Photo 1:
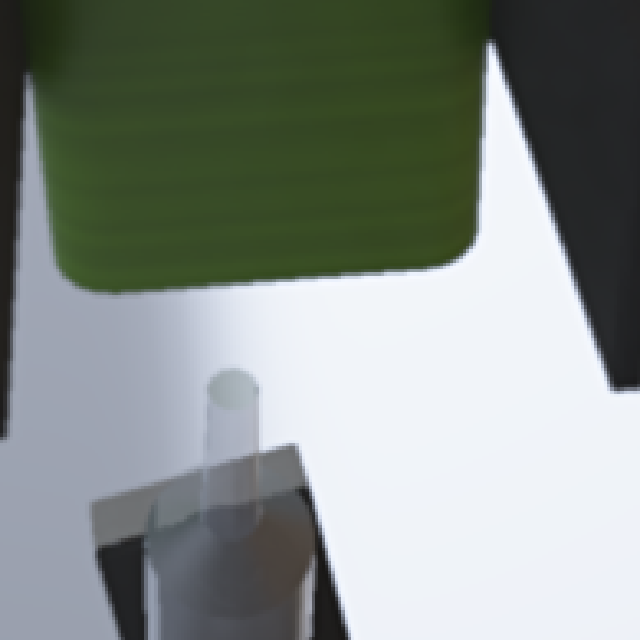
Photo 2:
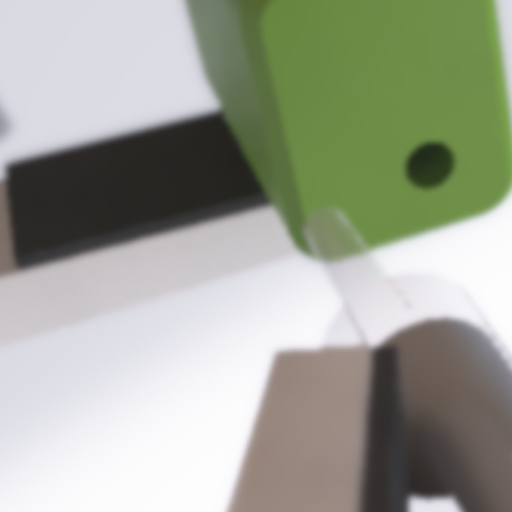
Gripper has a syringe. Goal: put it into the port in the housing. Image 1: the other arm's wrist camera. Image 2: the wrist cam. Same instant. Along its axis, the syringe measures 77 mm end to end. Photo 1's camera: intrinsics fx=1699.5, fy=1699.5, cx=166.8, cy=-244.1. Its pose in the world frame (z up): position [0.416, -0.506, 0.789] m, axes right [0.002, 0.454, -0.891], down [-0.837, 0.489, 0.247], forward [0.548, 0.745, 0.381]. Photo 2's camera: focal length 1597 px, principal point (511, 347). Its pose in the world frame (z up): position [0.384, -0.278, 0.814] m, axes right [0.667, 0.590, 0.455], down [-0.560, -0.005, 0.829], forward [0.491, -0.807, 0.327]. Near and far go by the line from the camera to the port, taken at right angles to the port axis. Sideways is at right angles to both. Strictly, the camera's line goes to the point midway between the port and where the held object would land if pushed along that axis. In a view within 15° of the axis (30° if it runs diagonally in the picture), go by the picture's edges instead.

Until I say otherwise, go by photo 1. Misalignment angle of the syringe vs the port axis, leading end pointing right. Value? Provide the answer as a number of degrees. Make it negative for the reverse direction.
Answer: 3

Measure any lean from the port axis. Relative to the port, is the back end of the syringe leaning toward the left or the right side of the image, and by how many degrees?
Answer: Toward the left side, 3 degrees

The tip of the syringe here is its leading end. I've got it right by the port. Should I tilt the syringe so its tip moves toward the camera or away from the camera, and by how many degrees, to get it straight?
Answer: Tip away from the camera, 2°

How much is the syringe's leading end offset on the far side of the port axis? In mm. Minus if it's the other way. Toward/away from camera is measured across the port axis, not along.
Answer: -12

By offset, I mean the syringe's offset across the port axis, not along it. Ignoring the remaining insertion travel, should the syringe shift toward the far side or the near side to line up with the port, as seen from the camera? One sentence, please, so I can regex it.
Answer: It should shift toward the far side.
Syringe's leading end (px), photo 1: (233, 389)
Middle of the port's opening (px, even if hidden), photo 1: (164, 158)
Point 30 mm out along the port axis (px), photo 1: (186, 425)
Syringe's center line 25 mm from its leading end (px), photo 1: (229, 591)
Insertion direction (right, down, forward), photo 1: [-0.06, -0.85, -0.52]
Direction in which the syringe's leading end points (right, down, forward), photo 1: [-0.01, -0.84, -0.55]
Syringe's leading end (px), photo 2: (324, 225)
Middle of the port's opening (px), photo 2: (430, 165)
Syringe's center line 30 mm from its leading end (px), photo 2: (464, 445)
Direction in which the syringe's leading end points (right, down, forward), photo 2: [-0.40, -0.56, 0.73]
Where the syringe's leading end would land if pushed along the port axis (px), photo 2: (291, 169)
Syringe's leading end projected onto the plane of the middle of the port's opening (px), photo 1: (227, 286)
